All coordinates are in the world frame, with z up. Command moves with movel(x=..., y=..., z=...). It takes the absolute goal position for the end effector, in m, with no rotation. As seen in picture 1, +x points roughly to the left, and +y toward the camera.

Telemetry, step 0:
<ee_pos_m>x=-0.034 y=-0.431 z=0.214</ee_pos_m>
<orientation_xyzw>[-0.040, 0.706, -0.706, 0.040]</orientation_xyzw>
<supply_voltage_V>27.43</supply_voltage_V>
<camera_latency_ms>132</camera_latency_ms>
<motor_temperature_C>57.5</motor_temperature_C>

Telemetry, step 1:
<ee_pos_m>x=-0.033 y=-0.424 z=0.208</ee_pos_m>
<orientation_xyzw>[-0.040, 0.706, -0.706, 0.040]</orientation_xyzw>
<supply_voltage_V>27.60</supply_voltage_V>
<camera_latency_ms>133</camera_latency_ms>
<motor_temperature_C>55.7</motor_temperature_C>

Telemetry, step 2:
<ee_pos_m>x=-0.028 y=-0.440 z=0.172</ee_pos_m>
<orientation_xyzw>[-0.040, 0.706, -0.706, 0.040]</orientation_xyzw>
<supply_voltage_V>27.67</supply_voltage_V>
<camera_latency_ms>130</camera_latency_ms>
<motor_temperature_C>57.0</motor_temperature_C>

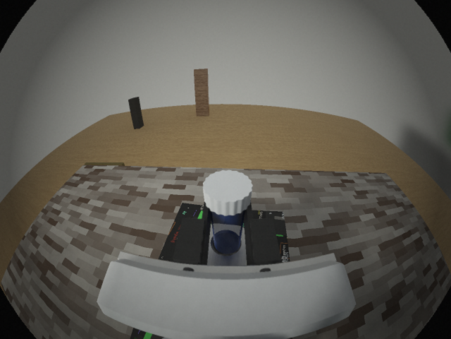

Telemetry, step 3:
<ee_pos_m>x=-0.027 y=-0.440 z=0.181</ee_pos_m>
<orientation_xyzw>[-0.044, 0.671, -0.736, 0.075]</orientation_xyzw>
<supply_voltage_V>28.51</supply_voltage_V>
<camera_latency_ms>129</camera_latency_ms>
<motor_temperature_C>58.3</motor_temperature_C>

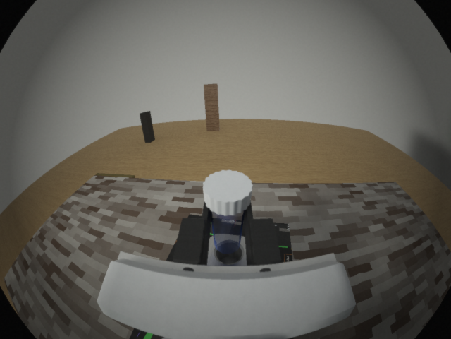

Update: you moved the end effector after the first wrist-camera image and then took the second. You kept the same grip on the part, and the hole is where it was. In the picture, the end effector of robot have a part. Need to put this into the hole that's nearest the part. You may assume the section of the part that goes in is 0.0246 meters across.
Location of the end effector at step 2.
x=-0.028 y=-0.440 z=0.172

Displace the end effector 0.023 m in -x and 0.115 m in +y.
movel(x=-0.050, y=-0.325, z=0.181)
